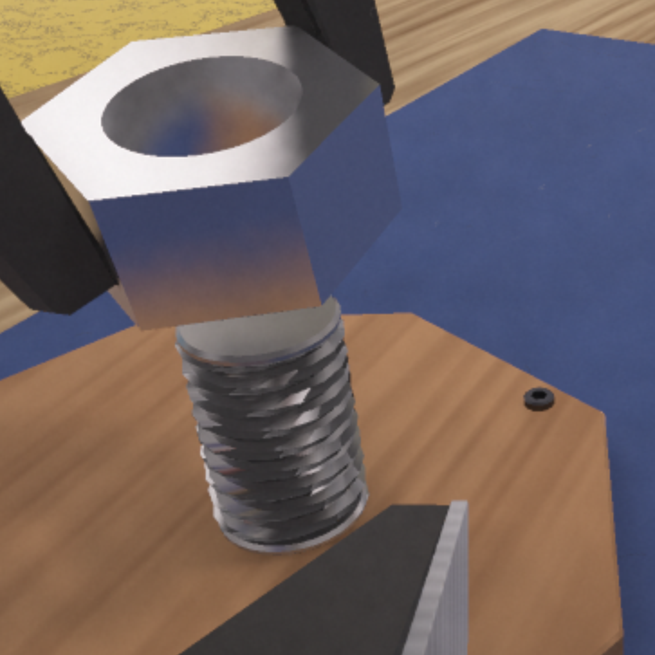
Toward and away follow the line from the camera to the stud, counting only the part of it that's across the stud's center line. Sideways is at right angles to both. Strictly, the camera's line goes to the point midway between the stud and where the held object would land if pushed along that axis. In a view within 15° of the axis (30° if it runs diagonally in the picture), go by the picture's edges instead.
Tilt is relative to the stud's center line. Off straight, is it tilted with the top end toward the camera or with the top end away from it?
Top toward
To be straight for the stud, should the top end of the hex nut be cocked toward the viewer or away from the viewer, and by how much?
Away from the viewer, 10°
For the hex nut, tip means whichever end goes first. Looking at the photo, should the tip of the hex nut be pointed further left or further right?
It should be pointed further left.
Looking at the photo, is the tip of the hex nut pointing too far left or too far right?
It's pointing too far right.
